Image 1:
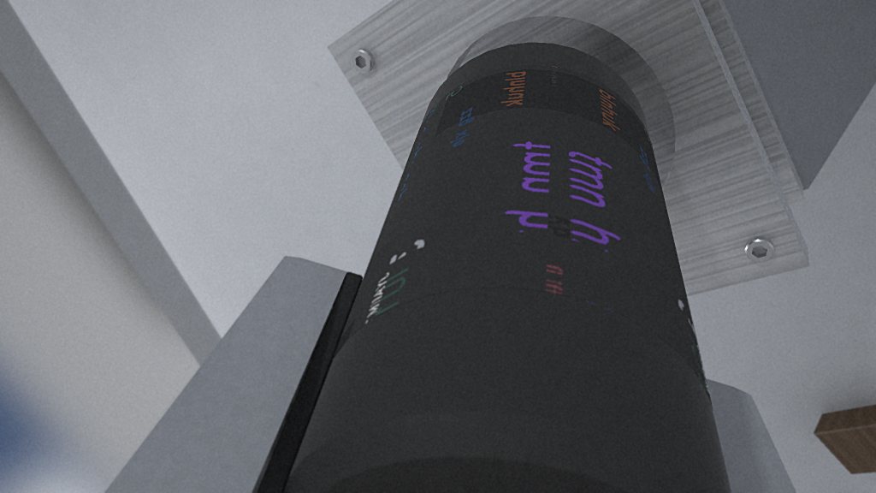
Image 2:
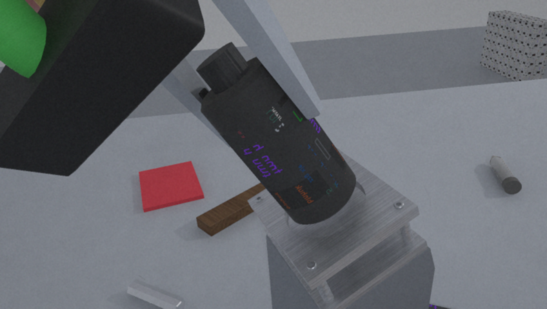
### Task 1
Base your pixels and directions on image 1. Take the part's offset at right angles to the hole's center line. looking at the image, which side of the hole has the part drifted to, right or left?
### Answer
left
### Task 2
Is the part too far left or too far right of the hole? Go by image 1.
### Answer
left
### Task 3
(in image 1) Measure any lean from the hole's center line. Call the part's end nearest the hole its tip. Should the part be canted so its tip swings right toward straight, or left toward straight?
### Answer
Right
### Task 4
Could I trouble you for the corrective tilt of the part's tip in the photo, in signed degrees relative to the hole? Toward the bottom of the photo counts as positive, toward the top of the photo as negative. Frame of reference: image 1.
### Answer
+5°
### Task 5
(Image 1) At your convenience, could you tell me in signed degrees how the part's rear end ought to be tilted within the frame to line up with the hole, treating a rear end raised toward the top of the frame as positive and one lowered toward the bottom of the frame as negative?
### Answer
+5°
